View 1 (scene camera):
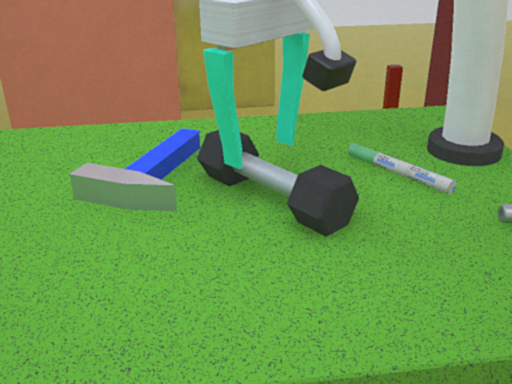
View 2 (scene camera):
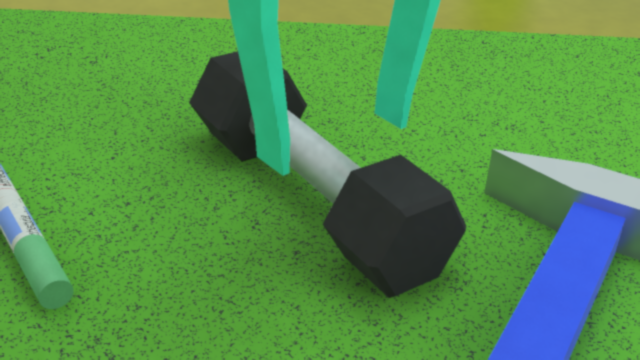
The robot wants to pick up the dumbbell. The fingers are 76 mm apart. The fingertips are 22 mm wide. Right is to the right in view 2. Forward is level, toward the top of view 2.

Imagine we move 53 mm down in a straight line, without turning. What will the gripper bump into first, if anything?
The table
